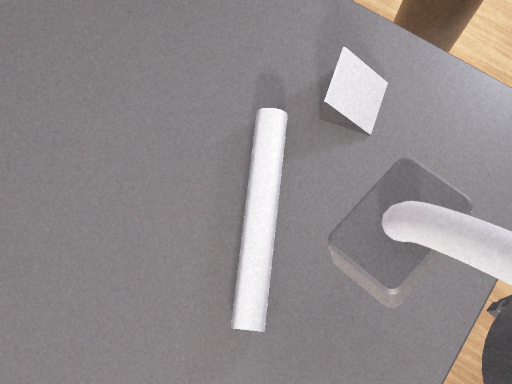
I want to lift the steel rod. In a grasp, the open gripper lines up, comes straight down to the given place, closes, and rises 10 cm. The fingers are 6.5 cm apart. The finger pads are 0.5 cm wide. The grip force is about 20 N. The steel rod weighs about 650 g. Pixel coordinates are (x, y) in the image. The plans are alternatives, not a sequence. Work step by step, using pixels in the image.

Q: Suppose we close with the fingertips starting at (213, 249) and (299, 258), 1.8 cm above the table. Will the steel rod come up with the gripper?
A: Way in: clear.
The fingers overlap it by 0.7 cm from their tips.
They meet a corner or a slope.
That's too steep for friction to hold.
Answer: No

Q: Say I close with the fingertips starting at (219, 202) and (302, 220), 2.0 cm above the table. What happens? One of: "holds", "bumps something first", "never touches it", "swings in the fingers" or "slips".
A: Way in: clear.
The fingers overlap it by 0.5 cm from their tips.
They meet a corner or a slope.
That's too steep for friction to hold.
Answer: slips
